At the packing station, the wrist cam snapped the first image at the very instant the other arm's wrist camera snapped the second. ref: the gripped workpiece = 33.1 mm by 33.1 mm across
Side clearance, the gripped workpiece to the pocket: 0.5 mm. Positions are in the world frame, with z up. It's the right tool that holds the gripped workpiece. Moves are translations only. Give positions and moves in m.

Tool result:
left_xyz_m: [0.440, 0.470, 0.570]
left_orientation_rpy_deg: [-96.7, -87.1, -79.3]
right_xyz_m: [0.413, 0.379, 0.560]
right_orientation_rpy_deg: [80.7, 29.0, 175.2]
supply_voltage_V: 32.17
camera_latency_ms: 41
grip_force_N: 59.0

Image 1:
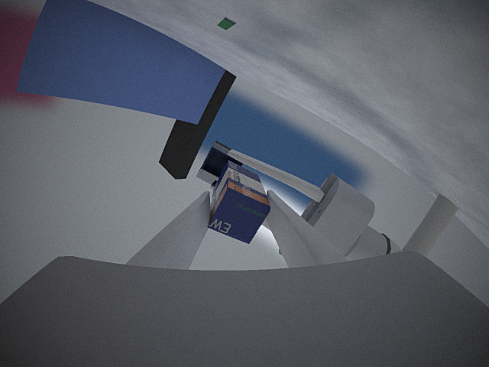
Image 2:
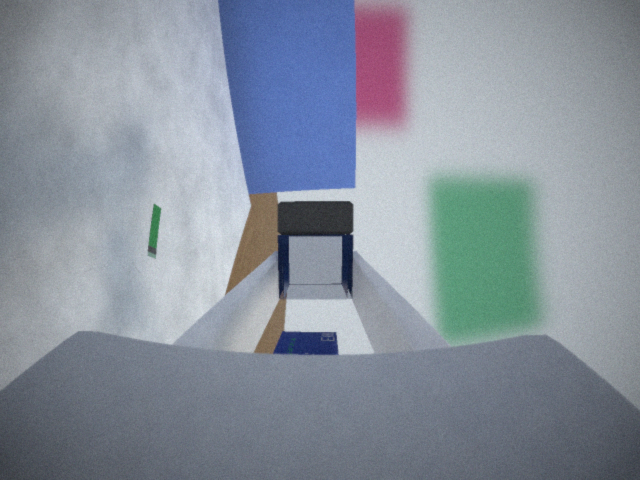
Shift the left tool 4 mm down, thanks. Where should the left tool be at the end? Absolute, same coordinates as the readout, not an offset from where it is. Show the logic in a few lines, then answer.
Now at [0.440, 0.470, 0.570]
Move by [0.000, 0.000, -0.004]
x: 0.440 + 0.000 = 0.440
y: 0.470 + 0.000 = 0.470
z: 0.570 - 0.004 = 0.566
Answer: [0.440, 0.470, 0.566]
